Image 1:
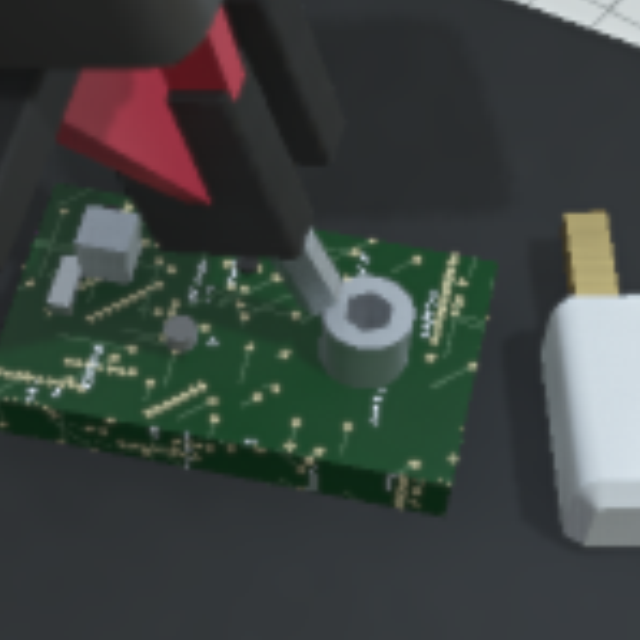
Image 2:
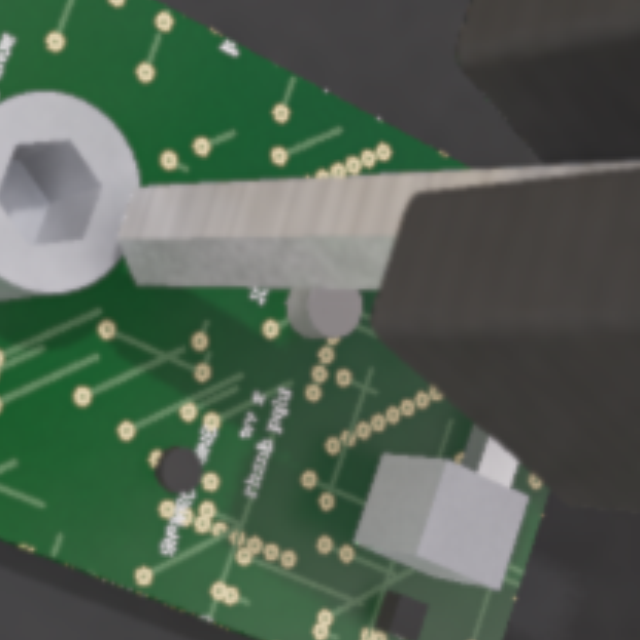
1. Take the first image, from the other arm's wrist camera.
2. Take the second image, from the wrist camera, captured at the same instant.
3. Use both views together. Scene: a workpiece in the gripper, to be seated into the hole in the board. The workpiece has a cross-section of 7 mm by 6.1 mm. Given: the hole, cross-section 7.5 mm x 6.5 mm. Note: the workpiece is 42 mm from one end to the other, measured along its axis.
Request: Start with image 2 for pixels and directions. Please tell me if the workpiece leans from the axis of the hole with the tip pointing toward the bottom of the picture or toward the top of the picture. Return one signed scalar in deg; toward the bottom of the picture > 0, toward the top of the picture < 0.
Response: -10
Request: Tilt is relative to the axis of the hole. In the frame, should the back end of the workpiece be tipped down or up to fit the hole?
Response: up
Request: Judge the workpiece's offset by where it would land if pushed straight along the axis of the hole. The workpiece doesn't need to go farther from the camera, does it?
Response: No, it doesn't.
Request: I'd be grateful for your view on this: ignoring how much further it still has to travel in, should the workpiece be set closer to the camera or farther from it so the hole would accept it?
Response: closer
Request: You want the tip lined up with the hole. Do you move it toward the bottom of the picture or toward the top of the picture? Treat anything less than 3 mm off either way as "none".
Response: Up
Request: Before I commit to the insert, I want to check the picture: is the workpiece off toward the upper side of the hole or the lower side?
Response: It's off toward the lower side in the picture.
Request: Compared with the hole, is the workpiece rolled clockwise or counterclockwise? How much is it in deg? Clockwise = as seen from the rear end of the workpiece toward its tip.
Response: 1° clockwise
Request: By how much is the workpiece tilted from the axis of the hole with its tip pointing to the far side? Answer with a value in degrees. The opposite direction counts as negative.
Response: -22
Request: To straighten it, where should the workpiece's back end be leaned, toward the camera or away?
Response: It should be leaned toward the camera.
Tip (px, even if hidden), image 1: (322, 296)
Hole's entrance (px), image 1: (368, 311)
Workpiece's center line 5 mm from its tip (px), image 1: (308, 274)
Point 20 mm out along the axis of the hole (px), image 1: (379, 213)
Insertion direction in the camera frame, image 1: [-0.01, 0.44, 0.90]
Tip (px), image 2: (147, 234)
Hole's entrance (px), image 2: (49, 192)
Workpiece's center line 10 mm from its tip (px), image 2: (285, 232)
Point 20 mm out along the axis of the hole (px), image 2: (216, 137)
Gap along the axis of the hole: 1.3 mm
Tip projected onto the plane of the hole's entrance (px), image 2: (137, 236)
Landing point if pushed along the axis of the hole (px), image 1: (321, 302)
